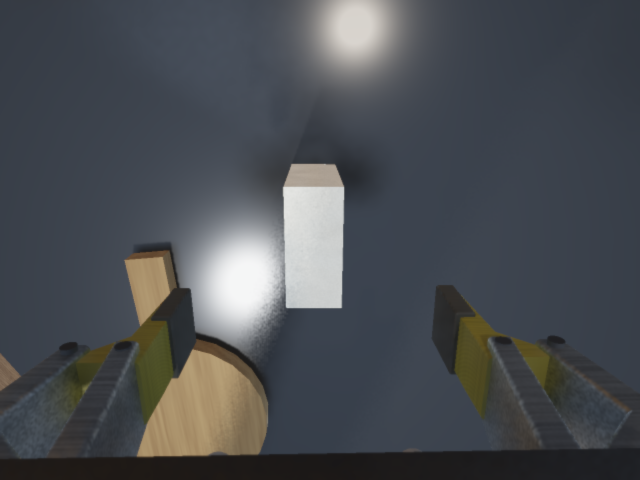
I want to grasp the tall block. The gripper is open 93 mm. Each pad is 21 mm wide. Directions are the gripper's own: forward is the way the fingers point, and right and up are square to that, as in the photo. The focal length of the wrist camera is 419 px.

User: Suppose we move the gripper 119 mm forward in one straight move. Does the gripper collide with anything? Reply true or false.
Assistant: false
